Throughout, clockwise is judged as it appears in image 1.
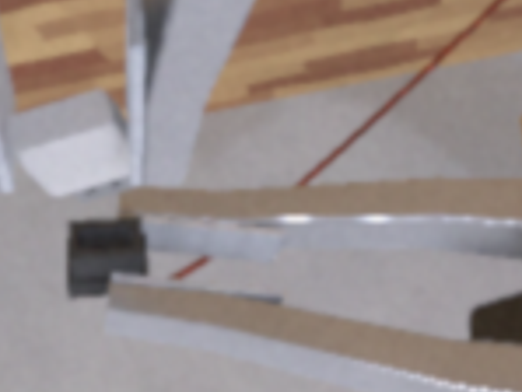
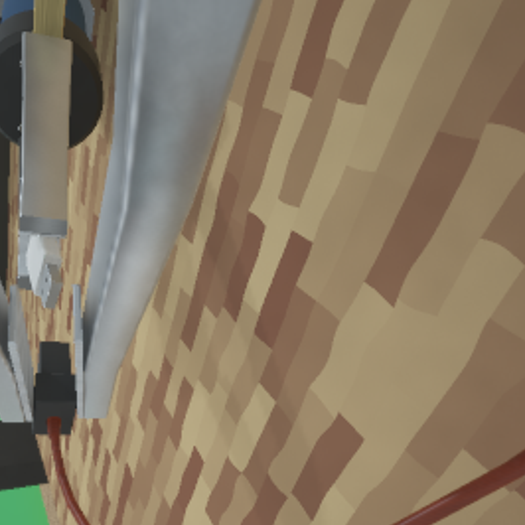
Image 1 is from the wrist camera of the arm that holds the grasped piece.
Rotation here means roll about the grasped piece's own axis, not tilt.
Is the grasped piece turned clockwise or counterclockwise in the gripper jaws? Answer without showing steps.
Counterclockwise
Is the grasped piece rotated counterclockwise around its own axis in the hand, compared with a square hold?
Yes
